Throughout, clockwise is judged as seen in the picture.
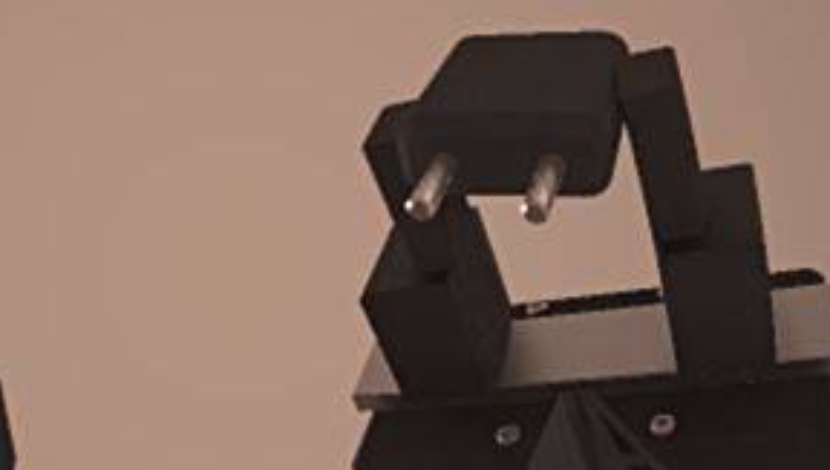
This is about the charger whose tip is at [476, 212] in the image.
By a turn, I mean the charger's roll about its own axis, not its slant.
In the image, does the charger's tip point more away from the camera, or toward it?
Toward
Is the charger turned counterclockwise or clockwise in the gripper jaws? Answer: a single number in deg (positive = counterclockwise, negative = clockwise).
-9.6
